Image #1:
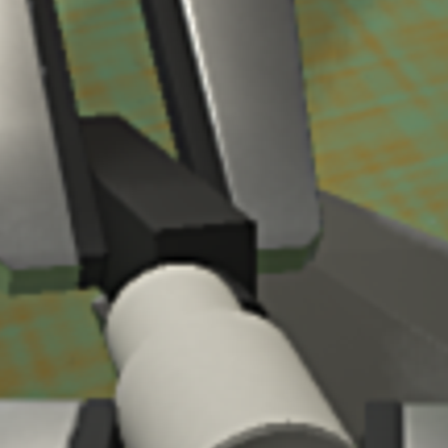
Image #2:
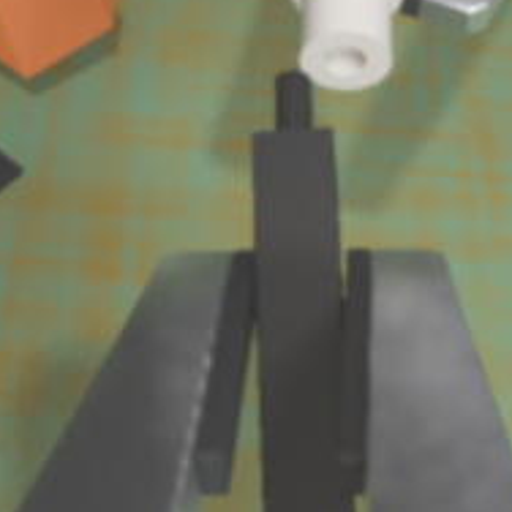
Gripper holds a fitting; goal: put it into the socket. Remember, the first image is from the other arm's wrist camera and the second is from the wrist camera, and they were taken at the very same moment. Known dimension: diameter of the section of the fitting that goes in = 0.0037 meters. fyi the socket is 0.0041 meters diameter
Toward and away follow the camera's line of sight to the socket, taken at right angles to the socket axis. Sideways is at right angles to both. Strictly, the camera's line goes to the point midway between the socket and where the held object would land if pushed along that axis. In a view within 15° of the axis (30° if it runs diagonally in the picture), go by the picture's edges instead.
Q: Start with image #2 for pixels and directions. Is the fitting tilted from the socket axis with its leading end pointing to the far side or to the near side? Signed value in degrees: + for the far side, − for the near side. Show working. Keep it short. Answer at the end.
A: Leading end at (292, 78)
30 mm back along its center line: (304, 367)
If it were straight, that would be at (281, 349)
The difference has a component of 21.4 px to the far side
At about 4.9 px/mm, that's 21.4 / 4.9 = 4.4 mm
Its back end leans asin(4.4 / 30) = 8° that way, so its leading end points to the near side
So: -8
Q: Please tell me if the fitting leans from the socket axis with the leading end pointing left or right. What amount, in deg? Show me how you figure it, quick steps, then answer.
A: Leading end at (292, 78)
30 mm back along its center line: (304, 367)
If it were straight, that would be at (281, 349)
The difference has a component of 22.9 px right
At about 11.24 px/mm, that's 22.9 / 11.24 = 2.0 mm
Its back end leans asin(2.0 / 30) = 4° that way, so its leading end points left
So: 4° left
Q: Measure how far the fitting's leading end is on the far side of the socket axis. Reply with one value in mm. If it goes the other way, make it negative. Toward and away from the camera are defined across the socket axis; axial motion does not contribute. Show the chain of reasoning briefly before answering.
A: Image #2: leading end at (292, 78), socket at (345, 61)
Image #1: leading end at (243, 325), socket at (172, 327)
Let g be the gap along the axis, d the offset away from image #2's camera, and s the offset to the right in image #2
s ≈ -5.2 mm
In image #2 it looks 1.8 mm out along the axis: 0.77 g + 0.63 d + 0.02 s = 1.8
In image #1 it looks -2.1 mm out along the axis: 0.51 g - 0.8 d + 0.31 s = -2.1
Solving: g = 1.3 mm, d = 1.4 mm
So: 1.4
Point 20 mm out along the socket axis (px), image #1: (111, 207)
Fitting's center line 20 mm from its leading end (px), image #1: (160, 246)
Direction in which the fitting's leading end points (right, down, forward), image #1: [0.39, 0.32, -0.87]
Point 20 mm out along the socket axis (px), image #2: (342, 232)
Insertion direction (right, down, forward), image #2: [-0.01, -0.85, 0.52]
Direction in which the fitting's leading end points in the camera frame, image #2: [-0.06, -0.92, 0.38]
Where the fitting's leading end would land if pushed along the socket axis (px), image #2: (293, 68)
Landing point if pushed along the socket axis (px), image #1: (248, 333)
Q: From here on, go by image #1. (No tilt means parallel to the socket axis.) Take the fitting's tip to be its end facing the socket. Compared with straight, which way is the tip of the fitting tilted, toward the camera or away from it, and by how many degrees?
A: Toward the camera, 6°
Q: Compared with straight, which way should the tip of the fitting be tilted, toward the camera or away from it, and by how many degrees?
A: Away from the camera, 6°
